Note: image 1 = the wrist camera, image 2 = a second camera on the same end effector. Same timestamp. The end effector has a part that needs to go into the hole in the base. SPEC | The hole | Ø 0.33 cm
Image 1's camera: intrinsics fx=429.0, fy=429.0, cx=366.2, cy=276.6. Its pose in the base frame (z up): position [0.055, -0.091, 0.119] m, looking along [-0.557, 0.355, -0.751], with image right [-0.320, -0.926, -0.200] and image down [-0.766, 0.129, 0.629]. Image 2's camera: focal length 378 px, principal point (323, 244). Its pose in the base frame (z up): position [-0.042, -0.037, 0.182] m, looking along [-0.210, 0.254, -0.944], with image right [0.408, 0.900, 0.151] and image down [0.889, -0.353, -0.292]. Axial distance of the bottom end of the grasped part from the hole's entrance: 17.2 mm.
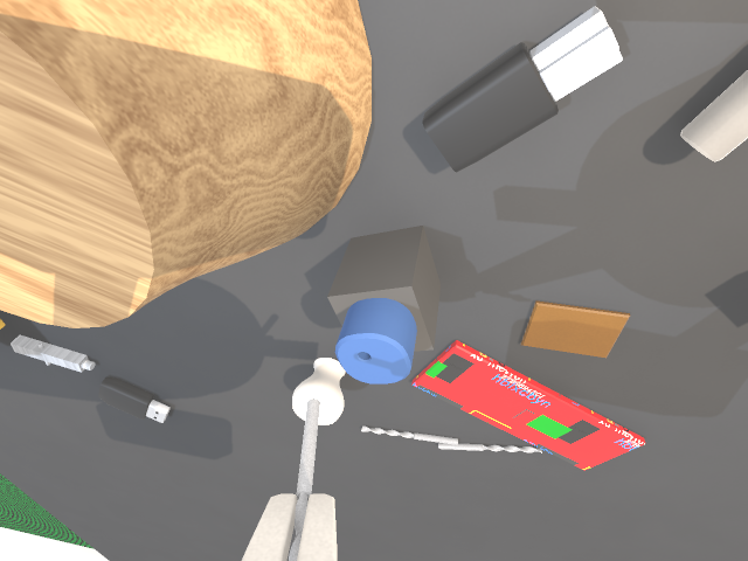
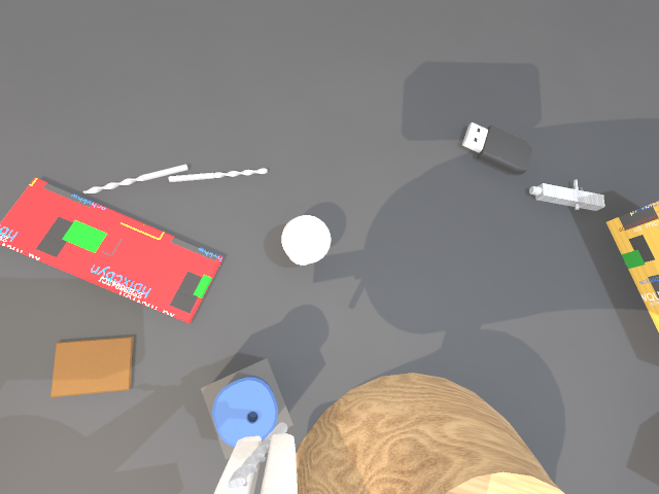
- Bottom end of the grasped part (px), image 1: (313, 401)
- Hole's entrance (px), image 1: (364, 356)
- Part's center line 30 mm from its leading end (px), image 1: (299, 539)
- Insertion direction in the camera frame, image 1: [0.20, -0.63, 0.75]
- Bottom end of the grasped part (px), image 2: (282, 427)
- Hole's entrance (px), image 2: (252, 417)
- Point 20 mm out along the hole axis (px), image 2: (250, 427)
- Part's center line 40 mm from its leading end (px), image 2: (249, 467)
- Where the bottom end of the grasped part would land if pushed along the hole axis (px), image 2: (279, 419)
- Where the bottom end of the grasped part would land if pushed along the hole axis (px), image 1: (332, 348)
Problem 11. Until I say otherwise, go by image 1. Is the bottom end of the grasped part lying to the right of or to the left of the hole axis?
Left
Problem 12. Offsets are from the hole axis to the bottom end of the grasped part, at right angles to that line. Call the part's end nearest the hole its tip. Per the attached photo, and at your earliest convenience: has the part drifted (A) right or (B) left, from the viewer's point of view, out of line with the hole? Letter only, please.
B
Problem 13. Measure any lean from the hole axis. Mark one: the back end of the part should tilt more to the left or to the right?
left
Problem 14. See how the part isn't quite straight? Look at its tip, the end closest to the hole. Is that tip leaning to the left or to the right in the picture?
Left
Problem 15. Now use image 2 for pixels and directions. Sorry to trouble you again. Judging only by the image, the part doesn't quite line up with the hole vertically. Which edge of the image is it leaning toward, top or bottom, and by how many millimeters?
Bottom, 0.8 mm
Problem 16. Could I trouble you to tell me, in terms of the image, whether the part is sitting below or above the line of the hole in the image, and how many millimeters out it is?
Below, 0.8 mm
